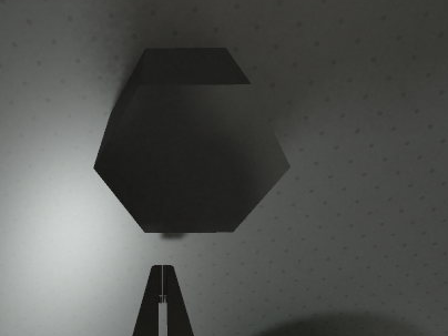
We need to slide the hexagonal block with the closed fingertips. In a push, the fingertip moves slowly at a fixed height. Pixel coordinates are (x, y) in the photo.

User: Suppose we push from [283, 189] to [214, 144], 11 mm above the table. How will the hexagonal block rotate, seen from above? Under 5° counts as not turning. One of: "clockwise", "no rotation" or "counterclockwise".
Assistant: no rotation
